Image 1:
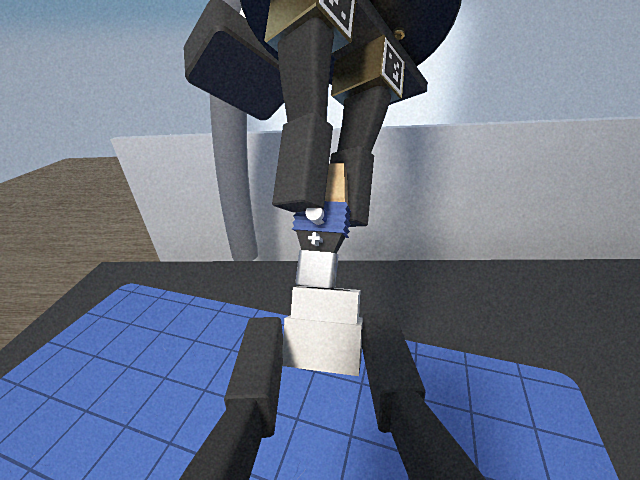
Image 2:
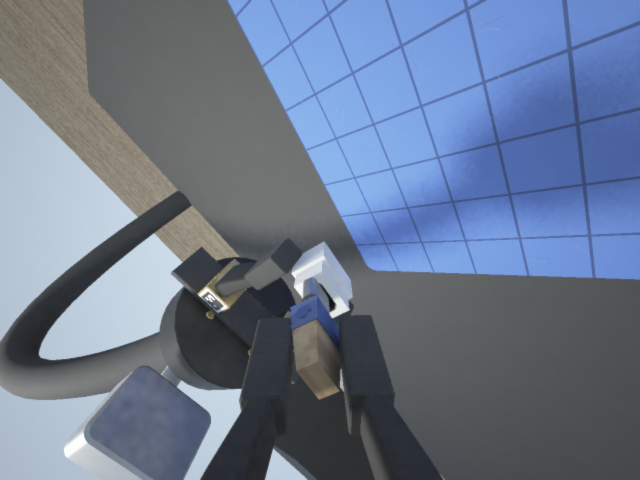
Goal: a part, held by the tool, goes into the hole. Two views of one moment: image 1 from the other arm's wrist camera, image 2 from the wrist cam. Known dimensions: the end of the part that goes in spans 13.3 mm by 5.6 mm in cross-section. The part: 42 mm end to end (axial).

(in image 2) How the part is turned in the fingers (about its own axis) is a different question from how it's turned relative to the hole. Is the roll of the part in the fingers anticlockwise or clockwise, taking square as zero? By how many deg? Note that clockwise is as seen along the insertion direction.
Anticlockwise, 27.9°
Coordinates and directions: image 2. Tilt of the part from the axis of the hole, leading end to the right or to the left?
Left
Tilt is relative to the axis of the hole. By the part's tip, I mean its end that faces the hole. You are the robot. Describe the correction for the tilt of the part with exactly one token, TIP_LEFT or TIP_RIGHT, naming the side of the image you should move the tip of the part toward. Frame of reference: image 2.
TIP_RIGHT
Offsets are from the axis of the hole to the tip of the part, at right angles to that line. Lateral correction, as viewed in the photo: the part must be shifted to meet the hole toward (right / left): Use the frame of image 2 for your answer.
Right
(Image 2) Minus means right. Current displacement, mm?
2.6 mm
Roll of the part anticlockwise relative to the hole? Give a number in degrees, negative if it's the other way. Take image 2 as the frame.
-3.8
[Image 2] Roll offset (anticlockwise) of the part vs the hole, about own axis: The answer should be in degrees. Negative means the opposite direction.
-3.8
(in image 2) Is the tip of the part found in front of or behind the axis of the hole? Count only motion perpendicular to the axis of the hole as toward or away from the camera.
In front
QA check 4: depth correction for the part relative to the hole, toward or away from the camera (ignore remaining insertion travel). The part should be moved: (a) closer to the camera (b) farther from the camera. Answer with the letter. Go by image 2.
b
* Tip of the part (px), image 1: [315, 286]
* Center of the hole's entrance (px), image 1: [328, 288]
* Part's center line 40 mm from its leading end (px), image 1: [327, 173]
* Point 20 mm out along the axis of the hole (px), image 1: [331, 229]
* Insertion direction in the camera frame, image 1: [-0.07, 0.99, -0.09]
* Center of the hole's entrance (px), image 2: [322, 298]
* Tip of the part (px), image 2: [315, 290]
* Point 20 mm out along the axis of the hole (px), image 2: [320, 332]
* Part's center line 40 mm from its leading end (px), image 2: [318, 374]
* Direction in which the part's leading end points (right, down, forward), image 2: [-0.03, -0.40, 0.92]
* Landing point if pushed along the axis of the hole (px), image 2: [315, 290]
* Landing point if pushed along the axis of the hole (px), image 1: [314, 287]
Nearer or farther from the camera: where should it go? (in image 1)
nearer
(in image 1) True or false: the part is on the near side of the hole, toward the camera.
False
